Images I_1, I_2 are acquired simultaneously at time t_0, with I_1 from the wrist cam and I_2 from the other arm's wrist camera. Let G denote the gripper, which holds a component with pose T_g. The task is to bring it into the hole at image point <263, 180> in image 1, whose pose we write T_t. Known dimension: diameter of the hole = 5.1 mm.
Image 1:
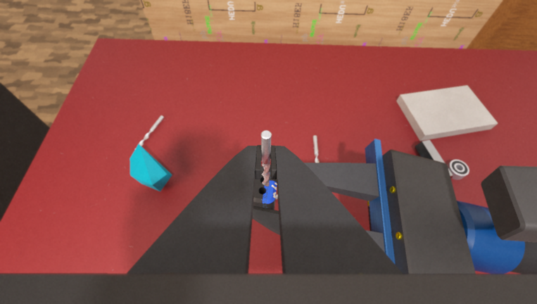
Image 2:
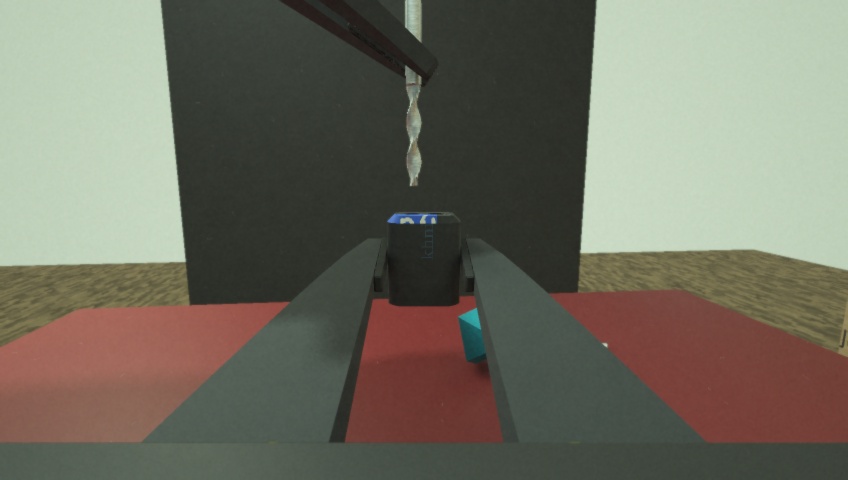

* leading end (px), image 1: (265,184)
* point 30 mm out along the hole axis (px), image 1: (263,157)
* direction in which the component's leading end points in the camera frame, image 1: [-0.01, 0.52, 0.85]
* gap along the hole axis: 9 mm
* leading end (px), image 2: (413,185)
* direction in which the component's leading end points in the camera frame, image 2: [0.00, 0.99, 0.15]
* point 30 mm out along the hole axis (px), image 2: (436,118)
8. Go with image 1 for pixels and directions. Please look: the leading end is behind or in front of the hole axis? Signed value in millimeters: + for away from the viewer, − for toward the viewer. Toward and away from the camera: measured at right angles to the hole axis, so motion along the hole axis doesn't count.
-7
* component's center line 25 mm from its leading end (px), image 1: (265,165)
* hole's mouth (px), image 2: (436,213)
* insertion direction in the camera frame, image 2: [0.00, 0.99, 0.15]
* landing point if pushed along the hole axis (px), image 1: (265,190)
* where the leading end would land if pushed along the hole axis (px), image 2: (414,214)
